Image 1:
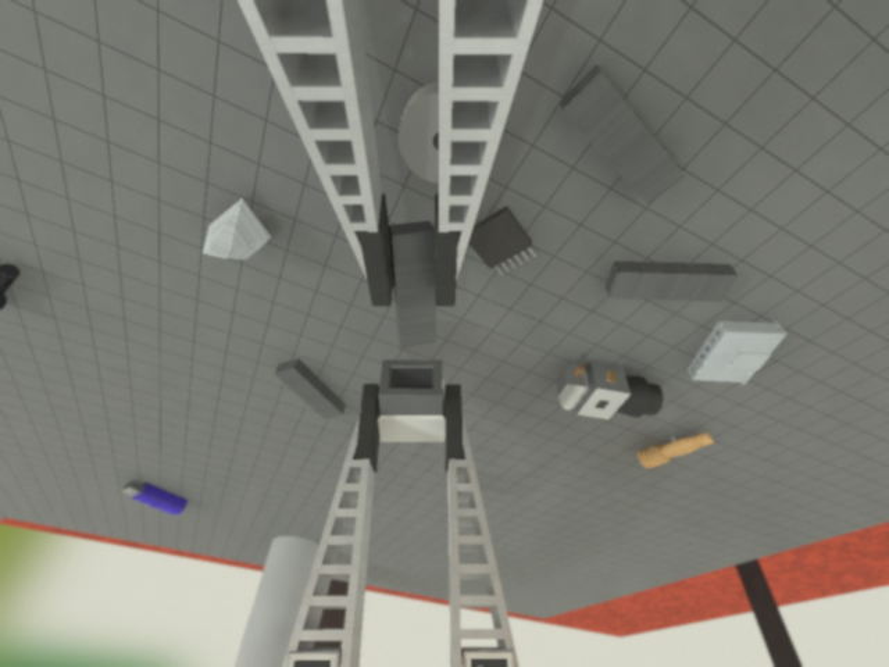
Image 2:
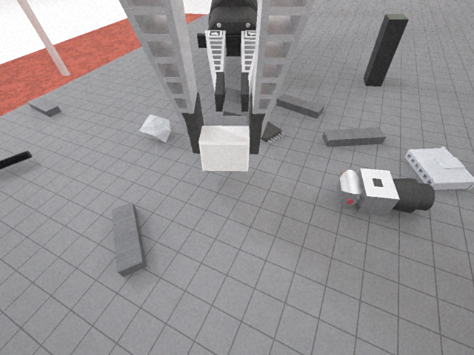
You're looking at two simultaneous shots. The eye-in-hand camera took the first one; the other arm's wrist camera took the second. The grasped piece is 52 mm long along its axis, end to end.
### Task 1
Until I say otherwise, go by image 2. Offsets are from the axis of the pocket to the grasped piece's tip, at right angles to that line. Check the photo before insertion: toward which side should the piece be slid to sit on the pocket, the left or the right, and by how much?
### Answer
The left, 3 mm
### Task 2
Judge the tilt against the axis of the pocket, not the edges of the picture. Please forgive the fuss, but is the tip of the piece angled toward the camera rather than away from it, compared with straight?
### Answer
Yes
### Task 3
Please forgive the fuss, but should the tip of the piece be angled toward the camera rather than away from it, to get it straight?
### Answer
No
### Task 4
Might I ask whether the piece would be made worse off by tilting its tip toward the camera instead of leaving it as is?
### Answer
Yes
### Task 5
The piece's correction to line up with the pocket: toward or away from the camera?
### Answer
Toward
